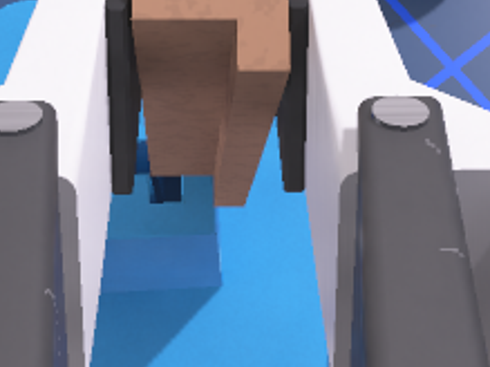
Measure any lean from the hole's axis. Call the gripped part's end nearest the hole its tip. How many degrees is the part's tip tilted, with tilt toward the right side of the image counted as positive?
-1.7°
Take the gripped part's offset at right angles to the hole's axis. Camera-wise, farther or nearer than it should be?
Nearer
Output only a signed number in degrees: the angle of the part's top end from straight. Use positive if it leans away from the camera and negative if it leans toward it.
-5.9
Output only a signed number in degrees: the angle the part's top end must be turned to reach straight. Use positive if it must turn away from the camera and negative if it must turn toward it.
5.9
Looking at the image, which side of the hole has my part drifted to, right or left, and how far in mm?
Right, 10.3 mm
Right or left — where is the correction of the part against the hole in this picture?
Left
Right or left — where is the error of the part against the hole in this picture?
Right
